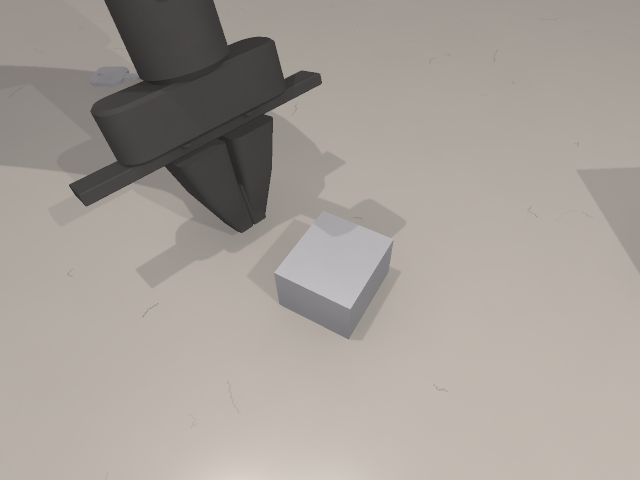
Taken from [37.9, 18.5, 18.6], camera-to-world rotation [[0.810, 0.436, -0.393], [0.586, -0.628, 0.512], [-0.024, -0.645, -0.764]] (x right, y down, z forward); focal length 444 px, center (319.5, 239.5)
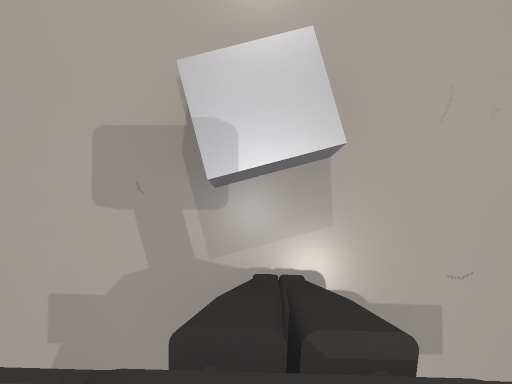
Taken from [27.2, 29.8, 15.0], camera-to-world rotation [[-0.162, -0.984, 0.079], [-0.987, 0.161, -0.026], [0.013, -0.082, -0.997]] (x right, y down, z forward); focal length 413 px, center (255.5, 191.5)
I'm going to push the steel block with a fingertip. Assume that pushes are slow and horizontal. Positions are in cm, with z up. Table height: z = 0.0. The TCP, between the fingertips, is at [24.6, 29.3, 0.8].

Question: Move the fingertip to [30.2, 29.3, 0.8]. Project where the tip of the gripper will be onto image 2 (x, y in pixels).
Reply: [248, 137]

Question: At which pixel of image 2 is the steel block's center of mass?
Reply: [260, 113]

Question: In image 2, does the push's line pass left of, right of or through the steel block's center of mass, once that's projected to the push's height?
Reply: Left of it

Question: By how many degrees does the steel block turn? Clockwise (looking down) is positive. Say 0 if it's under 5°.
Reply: 19

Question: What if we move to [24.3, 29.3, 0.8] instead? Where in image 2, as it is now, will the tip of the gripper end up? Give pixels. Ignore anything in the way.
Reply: [278, 307]

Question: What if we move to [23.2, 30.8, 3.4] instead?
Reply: [238, 374]
